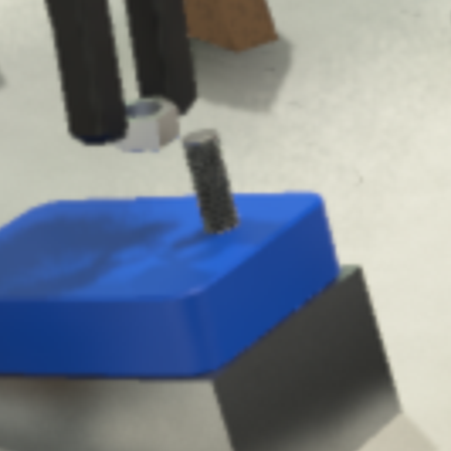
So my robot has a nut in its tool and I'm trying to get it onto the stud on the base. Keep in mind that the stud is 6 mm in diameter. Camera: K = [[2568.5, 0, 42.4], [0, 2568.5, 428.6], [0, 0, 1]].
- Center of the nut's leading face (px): (144, 140)
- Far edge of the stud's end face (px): (197, 130)
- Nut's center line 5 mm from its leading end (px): (140, 110)
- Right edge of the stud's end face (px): (217, 130)
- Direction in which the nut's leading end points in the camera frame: [0.14, 0.88, 0.45]
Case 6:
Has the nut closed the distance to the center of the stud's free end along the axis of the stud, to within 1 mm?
Yes
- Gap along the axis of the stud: 0.9 mm
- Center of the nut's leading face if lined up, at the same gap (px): (197, 129)
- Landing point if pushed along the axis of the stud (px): (146, 146)
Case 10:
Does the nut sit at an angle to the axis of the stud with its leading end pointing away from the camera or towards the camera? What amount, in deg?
Away, 6 deg
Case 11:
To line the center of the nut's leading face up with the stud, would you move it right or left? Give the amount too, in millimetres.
Right, 8.2 mm
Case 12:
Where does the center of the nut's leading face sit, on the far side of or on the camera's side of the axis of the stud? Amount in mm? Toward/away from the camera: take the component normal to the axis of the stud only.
Far side, 1.8 mm
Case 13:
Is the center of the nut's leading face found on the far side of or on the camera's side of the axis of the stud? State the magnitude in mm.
Far side, 1.8 mm
